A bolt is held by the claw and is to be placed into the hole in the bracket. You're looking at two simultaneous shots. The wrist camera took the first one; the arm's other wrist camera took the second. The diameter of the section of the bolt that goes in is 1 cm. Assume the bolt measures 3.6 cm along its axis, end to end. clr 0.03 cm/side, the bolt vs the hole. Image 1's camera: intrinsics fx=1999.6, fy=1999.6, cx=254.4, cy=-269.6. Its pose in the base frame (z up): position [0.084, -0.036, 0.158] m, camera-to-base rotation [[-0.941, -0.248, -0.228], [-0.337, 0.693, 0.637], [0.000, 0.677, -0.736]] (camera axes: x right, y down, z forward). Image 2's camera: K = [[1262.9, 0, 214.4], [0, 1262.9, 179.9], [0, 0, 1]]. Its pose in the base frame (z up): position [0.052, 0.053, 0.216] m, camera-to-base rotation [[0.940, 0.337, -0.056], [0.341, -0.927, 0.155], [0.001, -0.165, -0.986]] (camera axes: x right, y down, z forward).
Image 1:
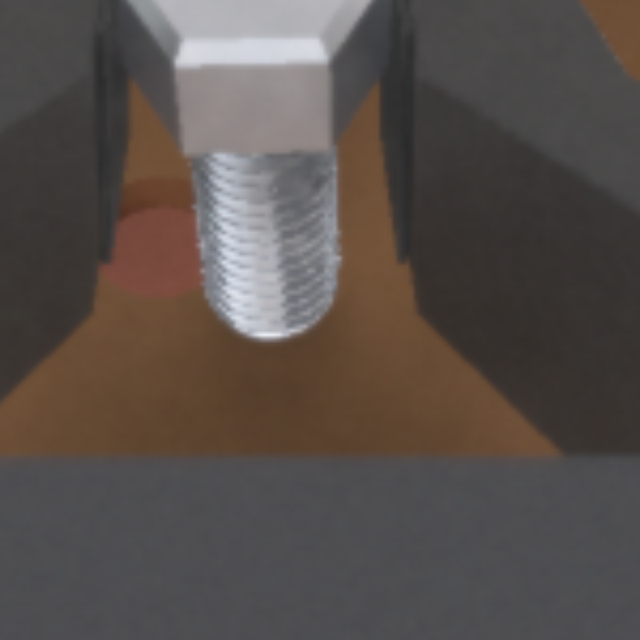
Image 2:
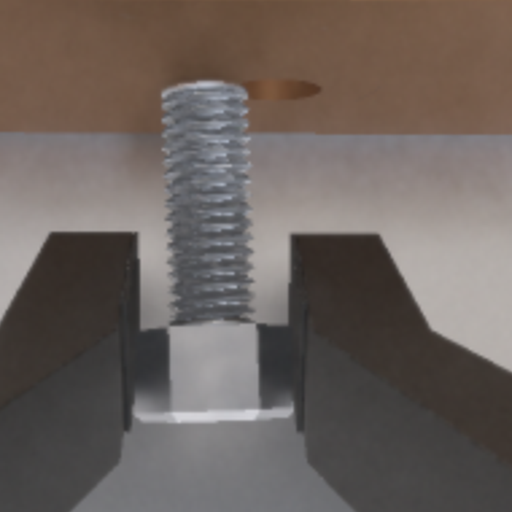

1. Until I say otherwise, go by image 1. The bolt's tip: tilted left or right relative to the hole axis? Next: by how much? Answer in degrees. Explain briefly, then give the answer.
Tip at (271, 281)
30 mm back along its center line: (255, 17)
If it were straight, that would be at (274, 17)
The difference has a component of 19.1 px left
At about 15.98 px/mm, that's 19.1 / 15.98 = 1.2 mm
Its back end leans asin(1.2 / 30) = 2° that way, so its tip points right
Answer: right, 2 degrees
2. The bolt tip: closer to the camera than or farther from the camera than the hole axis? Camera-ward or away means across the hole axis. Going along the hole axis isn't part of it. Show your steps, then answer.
Image 1: tip at (271, 281), hole at (160, 235)
Image 2: tip at (204, 90), hole at (276, 90)
Let g be the gap along the axis, d the offset away from image 1's camera, and s the offset to the right in image 1
s ≈ 8.1 mm
In image 1 it looks -3.8 mm out along the axis: 0.55 g + 0.83 d - 0.04 s = -3.8
In image 2 it looks 0.0 mm out along the axis: 0.97 g + 0.23 d = 0.0
Solving: g = 1.2 mm, d = -5.0 mm
Answer: closer
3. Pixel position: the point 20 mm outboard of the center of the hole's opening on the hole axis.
(150, 69)
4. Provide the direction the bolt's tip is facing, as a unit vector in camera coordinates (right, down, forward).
[0.04, 0.74, 0.68]
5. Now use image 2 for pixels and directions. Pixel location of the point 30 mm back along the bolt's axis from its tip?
(213, 359)
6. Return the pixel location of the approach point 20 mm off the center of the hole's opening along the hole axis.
(276, 261)
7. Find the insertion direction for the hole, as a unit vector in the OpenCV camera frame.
[0.00, -0.99, 0.16]
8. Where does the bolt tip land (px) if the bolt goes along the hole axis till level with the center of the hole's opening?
(204, 80)
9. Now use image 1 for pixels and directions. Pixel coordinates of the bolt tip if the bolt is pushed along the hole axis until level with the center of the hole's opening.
(271, 290)
